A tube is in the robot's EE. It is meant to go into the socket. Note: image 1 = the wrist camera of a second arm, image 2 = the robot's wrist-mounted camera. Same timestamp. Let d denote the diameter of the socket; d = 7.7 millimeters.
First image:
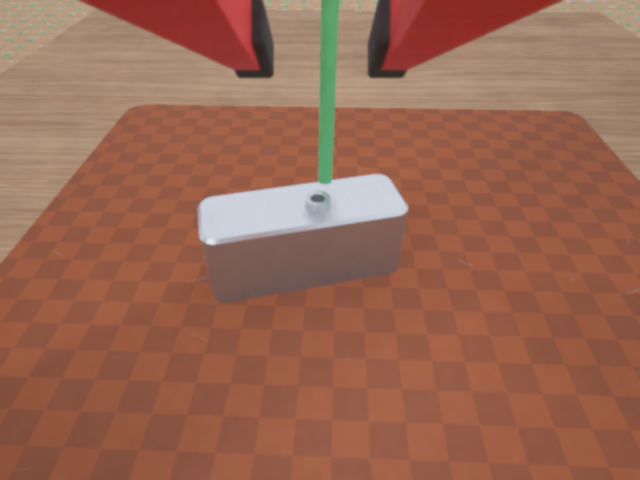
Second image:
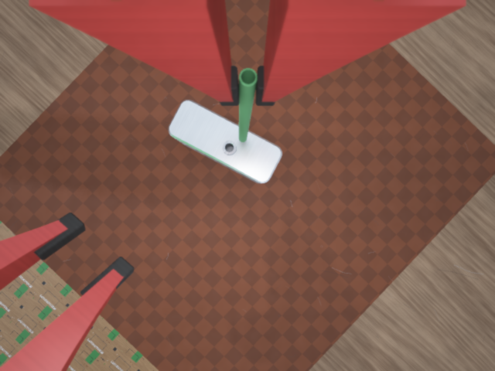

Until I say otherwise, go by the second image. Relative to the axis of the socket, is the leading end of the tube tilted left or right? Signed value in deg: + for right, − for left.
-2

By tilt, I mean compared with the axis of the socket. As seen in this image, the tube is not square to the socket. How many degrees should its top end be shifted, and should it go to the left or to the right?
2 degrees, to the left

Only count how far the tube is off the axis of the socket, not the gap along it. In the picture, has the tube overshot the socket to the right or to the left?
It has overshot to the right.

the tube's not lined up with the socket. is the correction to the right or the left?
to the left

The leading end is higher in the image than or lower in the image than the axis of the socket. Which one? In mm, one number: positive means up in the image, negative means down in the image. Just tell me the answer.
8.0

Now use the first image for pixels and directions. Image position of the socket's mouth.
(317, 197)

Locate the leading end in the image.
(324, 180)

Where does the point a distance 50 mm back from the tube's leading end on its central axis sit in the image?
(327, 85)

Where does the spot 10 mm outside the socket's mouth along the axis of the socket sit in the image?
(317, 180)

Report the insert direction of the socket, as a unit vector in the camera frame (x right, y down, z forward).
[0.00, 0.76, 0.65]

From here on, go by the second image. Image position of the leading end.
(242, 138)

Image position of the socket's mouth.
(229, 147)

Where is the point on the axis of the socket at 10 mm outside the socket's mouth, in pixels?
(228, 145)

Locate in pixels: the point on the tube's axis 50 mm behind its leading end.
(244, 121)

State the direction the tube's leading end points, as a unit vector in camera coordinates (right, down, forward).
[-0.04, 0.01, 1.00]

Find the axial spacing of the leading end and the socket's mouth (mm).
0.8 mm

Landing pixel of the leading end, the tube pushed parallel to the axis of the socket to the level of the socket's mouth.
(242, 138)

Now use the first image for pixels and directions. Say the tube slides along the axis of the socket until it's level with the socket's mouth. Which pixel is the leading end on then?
(324, 182)

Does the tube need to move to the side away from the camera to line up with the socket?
No

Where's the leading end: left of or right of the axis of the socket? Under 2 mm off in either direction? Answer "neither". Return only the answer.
Right
